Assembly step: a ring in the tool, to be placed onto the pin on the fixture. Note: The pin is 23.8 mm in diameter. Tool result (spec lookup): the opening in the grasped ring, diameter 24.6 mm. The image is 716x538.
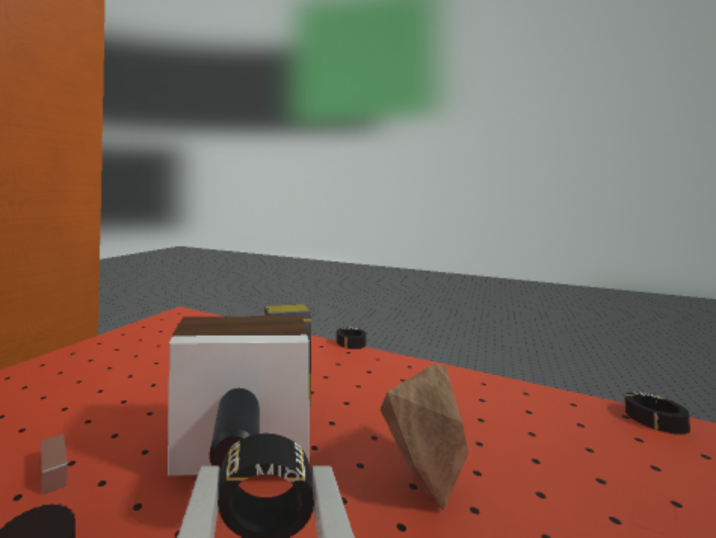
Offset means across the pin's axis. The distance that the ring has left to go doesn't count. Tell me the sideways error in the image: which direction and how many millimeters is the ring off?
Right, 13.4 mm

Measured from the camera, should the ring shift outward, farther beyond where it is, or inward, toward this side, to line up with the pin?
Outward

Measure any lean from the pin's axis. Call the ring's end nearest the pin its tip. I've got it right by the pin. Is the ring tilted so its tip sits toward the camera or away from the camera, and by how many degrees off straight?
Tip toward the camera, 13.5°
